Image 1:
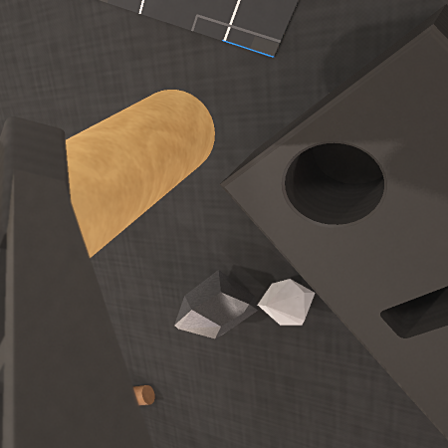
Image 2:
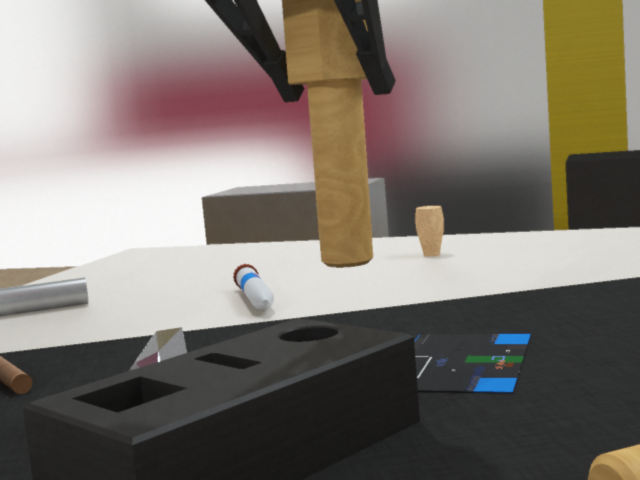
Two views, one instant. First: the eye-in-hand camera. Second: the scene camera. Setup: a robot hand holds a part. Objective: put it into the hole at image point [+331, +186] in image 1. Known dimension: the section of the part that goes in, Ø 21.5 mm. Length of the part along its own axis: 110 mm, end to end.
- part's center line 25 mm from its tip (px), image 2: [343, 202]
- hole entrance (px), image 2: [308, 333]
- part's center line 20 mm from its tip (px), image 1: [138, 155]
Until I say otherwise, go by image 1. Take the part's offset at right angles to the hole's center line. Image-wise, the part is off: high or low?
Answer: High
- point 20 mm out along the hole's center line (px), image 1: [311, 217]
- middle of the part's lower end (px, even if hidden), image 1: [175, 130]
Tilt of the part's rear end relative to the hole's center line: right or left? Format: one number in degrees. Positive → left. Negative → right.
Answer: -0.3
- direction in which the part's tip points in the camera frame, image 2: [0.08, 0.99, 0.15]
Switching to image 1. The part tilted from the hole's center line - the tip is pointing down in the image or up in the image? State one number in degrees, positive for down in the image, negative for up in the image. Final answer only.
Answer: 0.5
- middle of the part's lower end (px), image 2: [347, 263]
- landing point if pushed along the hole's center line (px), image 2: [351, 309]
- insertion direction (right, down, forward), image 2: [0.09, 0.99, 0.14]
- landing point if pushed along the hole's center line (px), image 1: [205, 110]
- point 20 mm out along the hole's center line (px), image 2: [304, 280]
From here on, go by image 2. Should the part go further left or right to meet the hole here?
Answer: left
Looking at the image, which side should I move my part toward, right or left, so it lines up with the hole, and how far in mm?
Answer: Left, 17.4 mm
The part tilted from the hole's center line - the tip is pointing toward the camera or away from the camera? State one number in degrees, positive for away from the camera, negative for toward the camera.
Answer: 0.3
